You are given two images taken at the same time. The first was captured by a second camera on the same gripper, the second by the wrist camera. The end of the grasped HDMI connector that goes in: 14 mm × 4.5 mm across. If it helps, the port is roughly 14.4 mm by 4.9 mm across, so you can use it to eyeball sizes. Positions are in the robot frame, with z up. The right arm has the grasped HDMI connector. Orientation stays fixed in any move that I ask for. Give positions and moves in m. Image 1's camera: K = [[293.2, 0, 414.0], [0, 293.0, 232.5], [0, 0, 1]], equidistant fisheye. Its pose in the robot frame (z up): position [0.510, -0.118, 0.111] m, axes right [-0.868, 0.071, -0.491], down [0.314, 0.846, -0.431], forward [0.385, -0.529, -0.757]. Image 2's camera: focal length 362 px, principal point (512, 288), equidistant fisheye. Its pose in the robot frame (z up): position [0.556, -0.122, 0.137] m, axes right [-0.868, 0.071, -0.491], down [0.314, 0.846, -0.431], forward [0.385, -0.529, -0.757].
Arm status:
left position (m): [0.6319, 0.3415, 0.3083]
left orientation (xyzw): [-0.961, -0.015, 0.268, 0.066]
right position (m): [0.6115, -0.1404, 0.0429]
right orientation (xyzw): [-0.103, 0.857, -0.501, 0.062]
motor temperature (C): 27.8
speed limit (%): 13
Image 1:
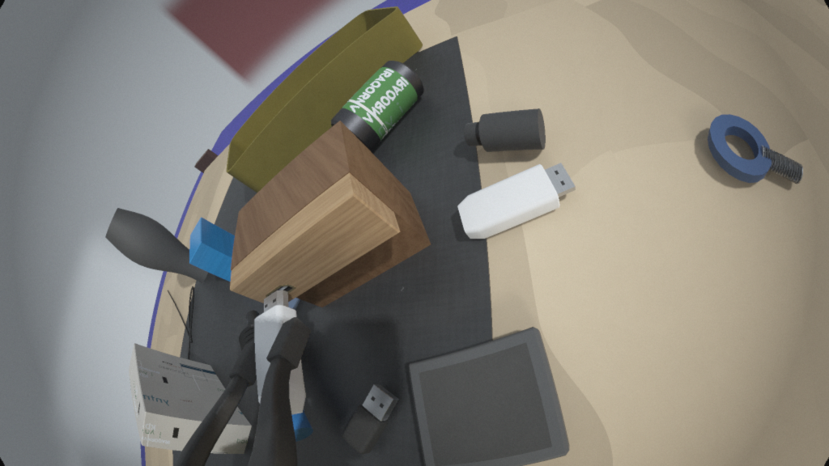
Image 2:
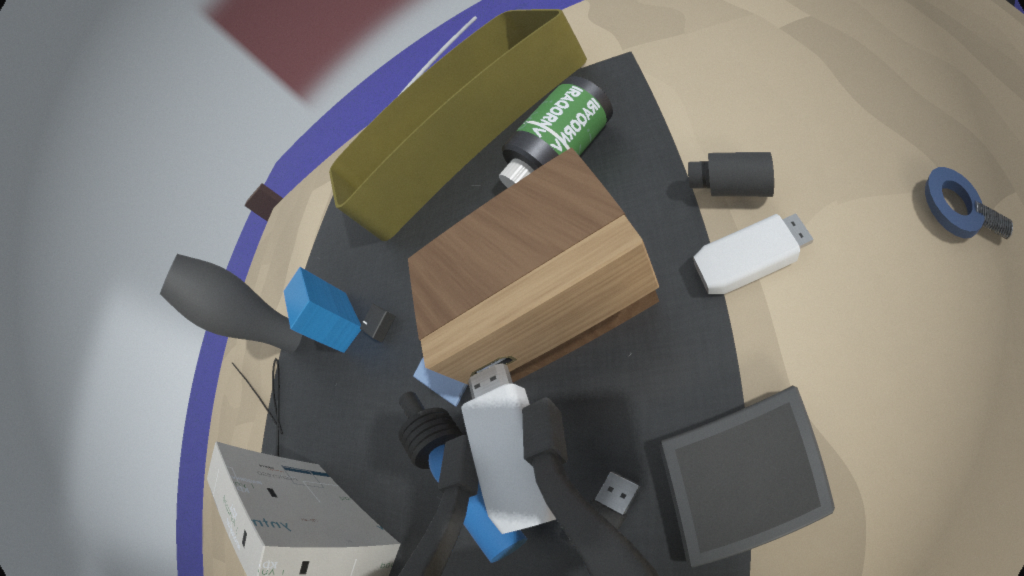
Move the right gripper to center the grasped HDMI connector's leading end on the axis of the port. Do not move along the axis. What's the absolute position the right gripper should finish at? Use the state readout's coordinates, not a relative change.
[0.6099, -0.1408, 0.0415]

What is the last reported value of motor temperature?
27.8 C
